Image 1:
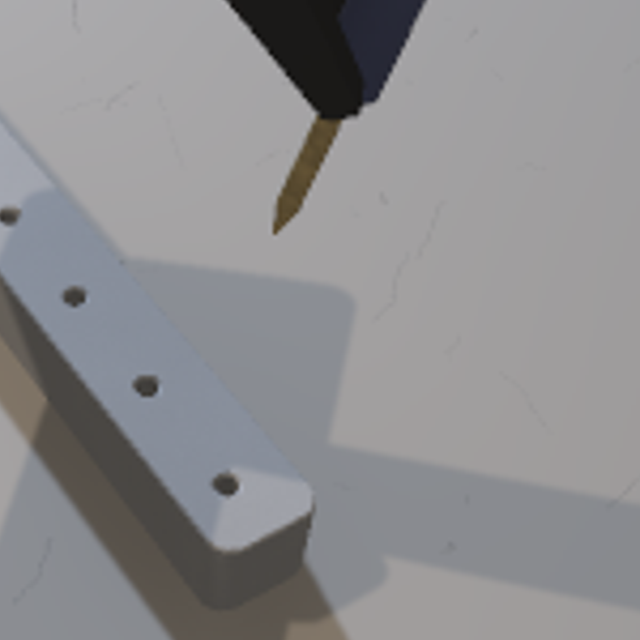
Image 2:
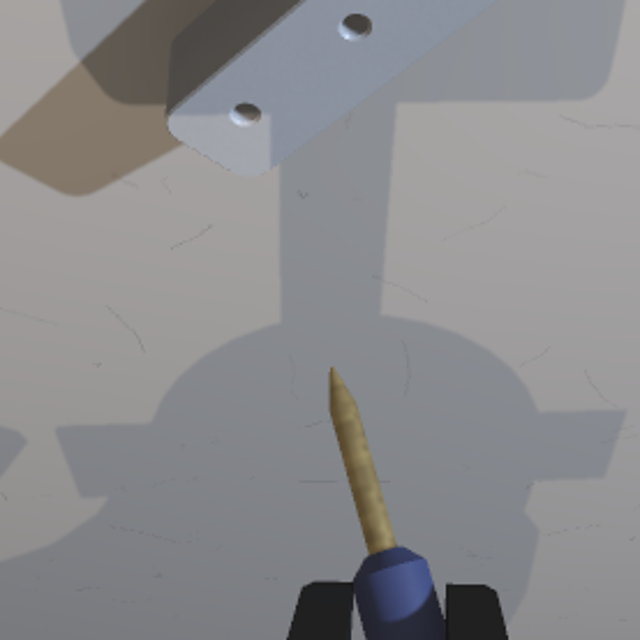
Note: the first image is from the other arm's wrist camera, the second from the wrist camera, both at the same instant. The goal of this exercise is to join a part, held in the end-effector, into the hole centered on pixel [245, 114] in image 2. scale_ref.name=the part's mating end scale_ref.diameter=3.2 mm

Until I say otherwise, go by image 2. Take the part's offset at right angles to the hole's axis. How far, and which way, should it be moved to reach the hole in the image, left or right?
9.7 mm left
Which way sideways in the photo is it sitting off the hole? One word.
right
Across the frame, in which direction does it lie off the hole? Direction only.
right
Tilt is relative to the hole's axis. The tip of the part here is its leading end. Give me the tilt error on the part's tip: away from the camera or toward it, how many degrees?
Toward the camera, 14.6°
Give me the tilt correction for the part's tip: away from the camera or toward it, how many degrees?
Away from the camera, 14.6°
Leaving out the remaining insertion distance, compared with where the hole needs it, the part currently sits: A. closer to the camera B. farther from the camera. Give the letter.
B
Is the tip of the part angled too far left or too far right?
Too far left
